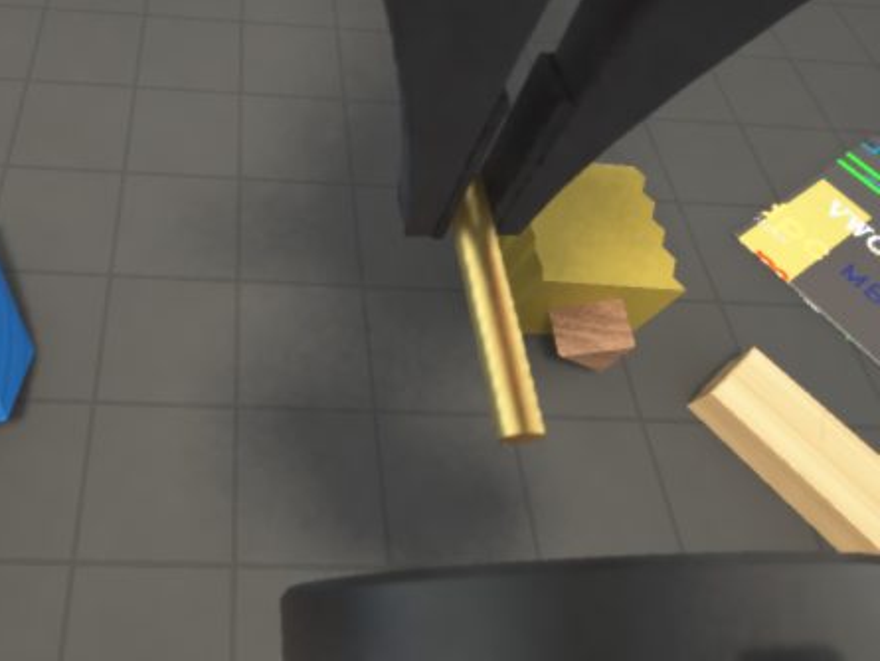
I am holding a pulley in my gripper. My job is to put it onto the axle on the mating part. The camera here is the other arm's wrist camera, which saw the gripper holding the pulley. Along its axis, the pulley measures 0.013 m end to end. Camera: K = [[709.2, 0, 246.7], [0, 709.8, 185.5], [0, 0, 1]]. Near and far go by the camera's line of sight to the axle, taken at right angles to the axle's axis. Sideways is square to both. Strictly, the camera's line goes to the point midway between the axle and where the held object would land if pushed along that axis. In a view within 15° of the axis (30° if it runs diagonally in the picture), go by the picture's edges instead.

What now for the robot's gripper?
It's lined up and straight, so push it straight on.

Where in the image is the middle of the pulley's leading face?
(553, 579)

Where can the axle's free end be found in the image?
(521, 438)

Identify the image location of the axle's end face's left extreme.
(497, 441)

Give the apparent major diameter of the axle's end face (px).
50

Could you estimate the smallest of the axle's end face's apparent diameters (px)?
10

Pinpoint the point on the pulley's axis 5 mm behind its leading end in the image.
(568, 644)

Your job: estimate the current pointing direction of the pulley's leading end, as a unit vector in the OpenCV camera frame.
[-0.03, -0.84, 0.54]

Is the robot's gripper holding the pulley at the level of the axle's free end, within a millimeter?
No

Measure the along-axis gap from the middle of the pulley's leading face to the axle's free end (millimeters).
13

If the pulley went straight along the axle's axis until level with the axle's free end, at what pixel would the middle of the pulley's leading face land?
(521, 438)

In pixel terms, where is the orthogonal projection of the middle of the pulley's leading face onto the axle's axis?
(553, 579)

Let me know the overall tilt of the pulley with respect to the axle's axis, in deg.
0
